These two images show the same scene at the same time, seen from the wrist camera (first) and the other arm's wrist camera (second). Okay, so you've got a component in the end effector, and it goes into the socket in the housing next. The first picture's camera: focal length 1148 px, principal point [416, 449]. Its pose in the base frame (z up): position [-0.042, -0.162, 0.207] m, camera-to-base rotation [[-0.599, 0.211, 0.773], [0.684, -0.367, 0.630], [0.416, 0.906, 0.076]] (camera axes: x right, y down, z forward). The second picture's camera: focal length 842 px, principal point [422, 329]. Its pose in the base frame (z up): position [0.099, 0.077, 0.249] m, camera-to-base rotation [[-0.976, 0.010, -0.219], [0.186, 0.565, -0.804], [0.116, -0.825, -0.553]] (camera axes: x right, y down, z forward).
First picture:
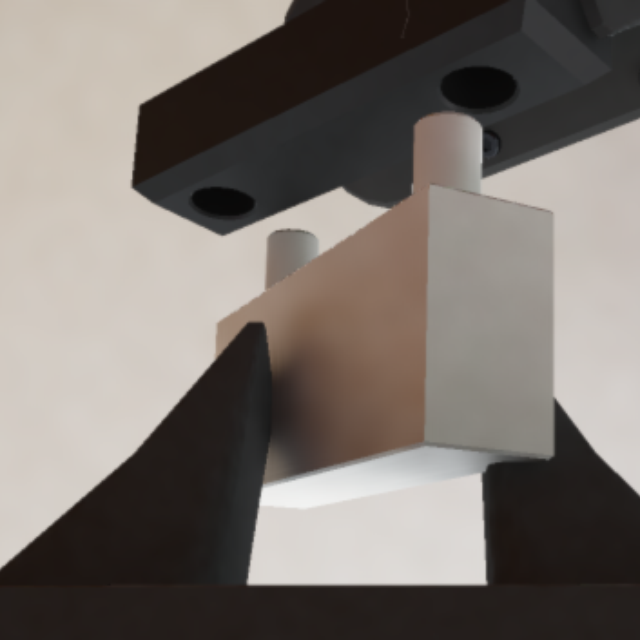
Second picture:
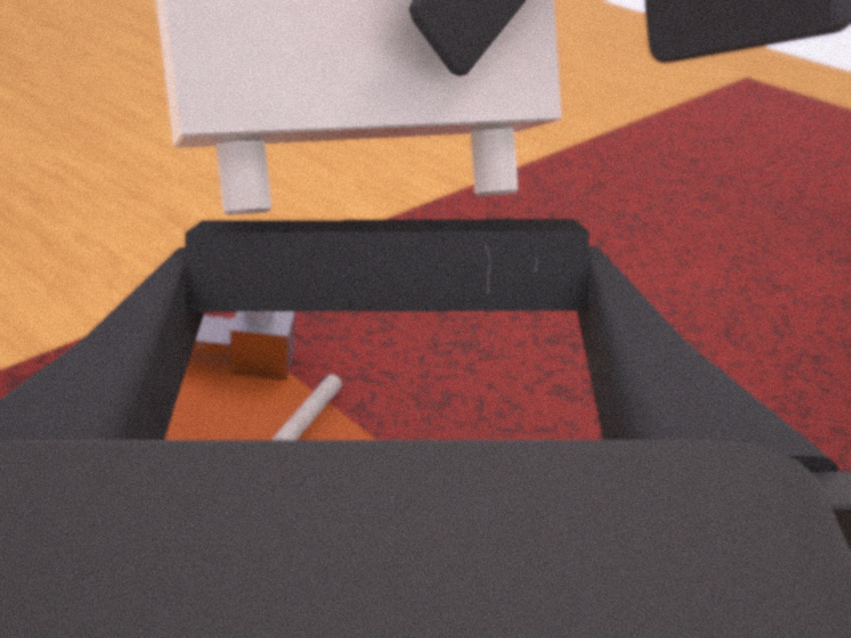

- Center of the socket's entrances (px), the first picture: [338, 152]
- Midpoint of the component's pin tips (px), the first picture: [360, 187]
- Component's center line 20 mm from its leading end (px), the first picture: [356, 332]
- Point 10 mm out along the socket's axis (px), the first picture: [335, 221]
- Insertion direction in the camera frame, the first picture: [0.02, -0.96, 0.28]
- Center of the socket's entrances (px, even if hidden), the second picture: [381, 223]
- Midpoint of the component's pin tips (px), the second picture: [378, 203]
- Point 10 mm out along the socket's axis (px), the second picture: [381, 168]
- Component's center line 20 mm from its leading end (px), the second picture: [368, 87]
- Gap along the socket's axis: 0.30 cm
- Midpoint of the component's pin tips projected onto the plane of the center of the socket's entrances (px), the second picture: [378, 220]
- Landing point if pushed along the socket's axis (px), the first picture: [361, 167]

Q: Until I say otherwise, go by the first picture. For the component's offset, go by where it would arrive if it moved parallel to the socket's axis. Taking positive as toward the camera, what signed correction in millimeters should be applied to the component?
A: +3.5 mm

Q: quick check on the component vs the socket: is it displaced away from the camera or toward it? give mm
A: away from the camera, 3.5 mm

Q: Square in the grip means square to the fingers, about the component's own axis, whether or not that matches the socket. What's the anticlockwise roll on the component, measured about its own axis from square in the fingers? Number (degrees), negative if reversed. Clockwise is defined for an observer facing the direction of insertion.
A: -30

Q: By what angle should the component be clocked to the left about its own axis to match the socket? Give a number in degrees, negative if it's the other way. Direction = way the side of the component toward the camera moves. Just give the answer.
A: -21

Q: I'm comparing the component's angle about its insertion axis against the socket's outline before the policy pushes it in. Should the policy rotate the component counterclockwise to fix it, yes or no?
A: No.

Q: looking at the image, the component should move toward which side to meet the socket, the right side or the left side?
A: the left side

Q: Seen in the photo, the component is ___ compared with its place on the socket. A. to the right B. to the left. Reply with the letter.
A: A

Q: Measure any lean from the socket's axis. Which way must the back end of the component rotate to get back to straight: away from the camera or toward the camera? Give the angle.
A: Toward the camera, 7°

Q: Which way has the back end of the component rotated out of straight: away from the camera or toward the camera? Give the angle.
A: Away from the camera, 7°

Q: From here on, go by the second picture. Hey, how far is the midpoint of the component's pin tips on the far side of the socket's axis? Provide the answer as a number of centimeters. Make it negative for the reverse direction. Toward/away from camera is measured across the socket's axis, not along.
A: -0.47
